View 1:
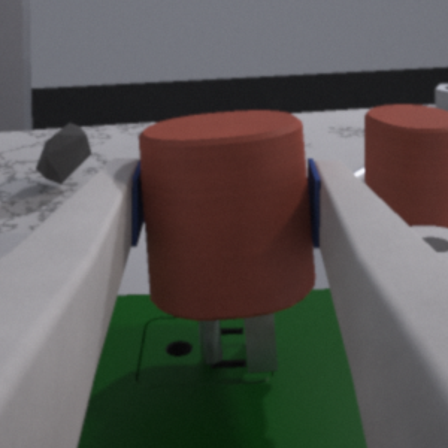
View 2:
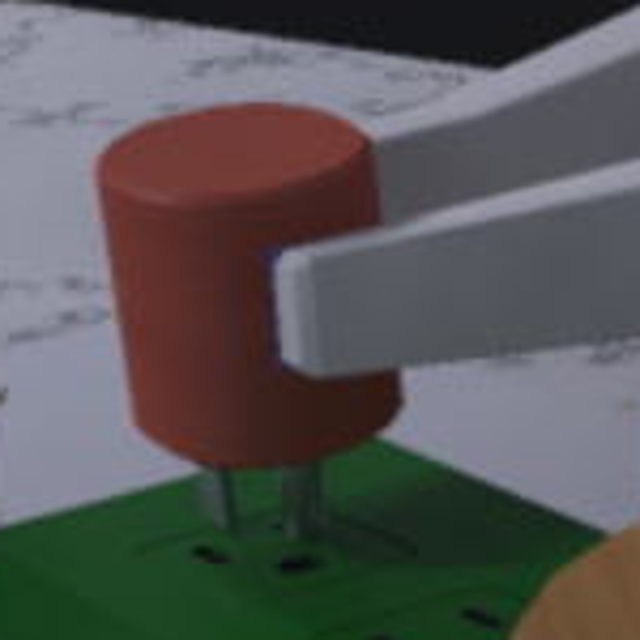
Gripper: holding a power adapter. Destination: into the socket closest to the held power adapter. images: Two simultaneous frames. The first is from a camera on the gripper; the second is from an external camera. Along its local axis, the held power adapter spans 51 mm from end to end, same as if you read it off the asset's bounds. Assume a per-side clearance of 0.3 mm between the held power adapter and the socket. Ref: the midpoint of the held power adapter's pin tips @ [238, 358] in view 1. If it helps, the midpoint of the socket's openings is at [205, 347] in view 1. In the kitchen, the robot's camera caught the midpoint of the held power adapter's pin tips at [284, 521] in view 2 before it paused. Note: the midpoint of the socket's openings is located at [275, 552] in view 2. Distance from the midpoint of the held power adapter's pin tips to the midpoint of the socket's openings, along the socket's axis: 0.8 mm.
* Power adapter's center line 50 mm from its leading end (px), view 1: [220, 127]
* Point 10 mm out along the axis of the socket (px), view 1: [204, 303]
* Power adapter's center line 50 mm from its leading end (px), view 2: [233, 153]
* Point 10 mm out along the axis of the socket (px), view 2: [268, 477]
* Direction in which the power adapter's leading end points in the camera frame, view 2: [0.09, 0.91, 0.40]
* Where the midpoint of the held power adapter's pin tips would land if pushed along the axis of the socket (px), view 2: [284, 527]
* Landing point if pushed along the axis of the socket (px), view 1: [238, 361]

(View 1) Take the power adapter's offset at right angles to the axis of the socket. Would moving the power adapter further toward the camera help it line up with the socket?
No

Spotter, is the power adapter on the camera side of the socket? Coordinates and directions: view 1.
Yes

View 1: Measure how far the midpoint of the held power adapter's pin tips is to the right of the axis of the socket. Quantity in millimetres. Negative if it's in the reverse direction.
7.5

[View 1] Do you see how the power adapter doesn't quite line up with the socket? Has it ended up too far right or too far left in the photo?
It's ended up too far right.

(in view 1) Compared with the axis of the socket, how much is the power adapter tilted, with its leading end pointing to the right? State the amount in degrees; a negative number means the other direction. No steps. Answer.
4

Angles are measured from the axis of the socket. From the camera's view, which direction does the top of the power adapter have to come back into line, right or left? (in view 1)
Right

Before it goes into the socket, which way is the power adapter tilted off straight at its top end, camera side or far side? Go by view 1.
Far side

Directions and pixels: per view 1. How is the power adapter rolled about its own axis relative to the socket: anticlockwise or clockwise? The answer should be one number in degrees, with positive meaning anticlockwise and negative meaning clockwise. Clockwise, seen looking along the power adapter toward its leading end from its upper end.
-2
